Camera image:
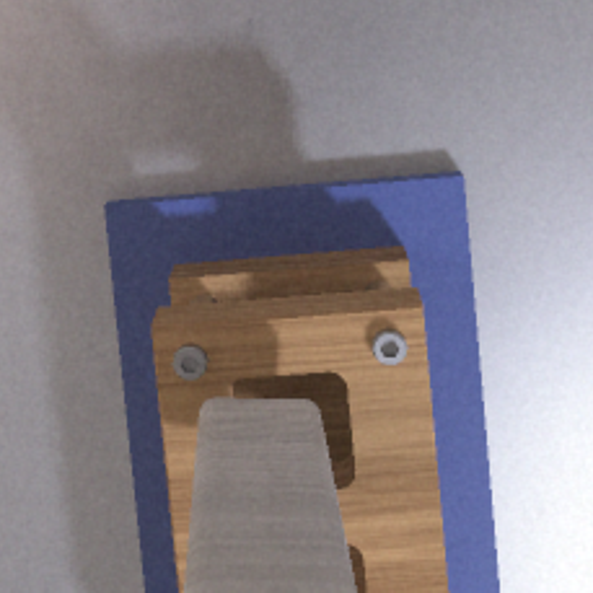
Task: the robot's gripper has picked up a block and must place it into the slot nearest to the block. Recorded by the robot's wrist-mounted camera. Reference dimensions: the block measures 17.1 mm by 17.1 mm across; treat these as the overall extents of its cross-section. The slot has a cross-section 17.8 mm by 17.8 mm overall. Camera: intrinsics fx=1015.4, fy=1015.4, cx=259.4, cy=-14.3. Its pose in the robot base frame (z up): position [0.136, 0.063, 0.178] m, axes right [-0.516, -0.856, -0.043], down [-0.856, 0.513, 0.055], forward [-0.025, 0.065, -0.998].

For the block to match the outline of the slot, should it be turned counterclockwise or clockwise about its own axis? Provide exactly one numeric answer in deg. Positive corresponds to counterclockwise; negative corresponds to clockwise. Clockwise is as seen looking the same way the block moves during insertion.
7

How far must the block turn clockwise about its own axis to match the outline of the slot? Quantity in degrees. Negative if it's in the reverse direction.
-7

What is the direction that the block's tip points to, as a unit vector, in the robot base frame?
[-0.02, 0.09, -1.00]

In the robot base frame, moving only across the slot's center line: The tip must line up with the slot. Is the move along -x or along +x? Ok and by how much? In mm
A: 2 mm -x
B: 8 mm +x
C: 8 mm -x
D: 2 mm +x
A

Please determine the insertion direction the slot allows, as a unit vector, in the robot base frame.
[0.00, 0.00, -1.00]

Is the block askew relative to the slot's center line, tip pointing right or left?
Left

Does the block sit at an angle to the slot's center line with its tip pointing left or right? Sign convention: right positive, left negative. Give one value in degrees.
-4

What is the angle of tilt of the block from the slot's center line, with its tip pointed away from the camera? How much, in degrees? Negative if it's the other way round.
4

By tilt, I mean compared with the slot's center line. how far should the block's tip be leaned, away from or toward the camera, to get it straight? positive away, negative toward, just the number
-4°

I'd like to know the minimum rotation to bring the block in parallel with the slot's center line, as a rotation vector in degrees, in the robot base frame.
[-5, -1, 0]

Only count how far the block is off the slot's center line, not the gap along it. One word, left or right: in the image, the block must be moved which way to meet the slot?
right
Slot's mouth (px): [291, 433]
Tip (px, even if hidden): [258, 457]
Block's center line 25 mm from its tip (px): [263, 555]
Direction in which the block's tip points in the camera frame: [-0.02, 0.01, 1.00]
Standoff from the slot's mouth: 7 mm
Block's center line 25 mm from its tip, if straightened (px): [249, 568]
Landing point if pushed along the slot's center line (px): [260, 432]
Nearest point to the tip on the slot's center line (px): [290, 459]
